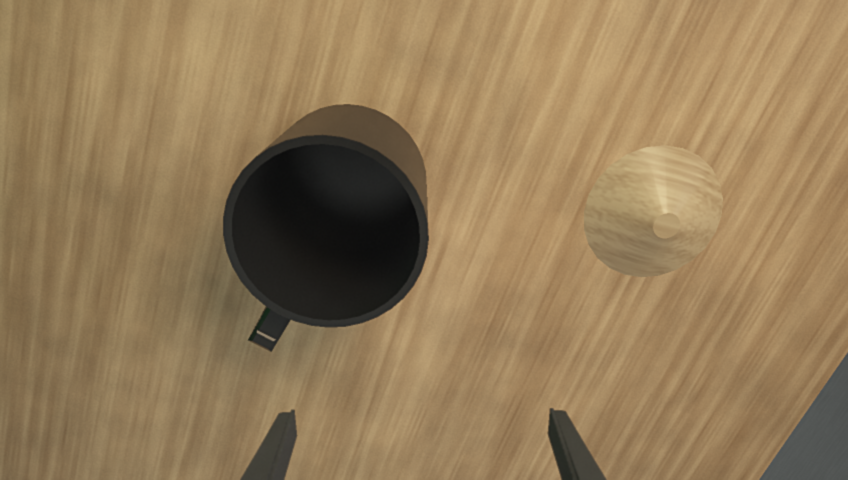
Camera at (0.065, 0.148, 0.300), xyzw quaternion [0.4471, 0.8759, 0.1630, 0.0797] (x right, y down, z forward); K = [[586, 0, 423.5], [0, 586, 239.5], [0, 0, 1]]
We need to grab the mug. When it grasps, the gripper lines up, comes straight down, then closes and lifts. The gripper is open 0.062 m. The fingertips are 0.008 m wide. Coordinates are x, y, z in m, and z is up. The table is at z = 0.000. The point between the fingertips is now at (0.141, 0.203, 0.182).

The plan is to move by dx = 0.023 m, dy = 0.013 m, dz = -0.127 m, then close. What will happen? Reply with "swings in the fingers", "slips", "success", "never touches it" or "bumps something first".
bumps something first

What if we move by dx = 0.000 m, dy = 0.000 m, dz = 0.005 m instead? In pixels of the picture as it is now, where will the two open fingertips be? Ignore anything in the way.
(292, 435) and (552, 433)

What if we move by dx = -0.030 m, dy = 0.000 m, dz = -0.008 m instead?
(366, 320) and (620, 318)

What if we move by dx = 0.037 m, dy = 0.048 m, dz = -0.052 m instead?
(384, 461) and (554, 460)

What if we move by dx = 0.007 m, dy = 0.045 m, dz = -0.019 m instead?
(427, 472) and (636, 470)

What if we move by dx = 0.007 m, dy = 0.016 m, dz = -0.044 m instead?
(353, 372) and (544, 371)

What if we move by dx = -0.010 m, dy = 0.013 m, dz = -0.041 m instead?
(375, 335) and (575, 334)

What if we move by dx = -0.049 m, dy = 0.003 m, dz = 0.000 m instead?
(423, 282) and (700, 281)

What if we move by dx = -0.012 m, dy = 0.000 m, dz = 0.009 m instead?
(316, 412) and (590, 410)
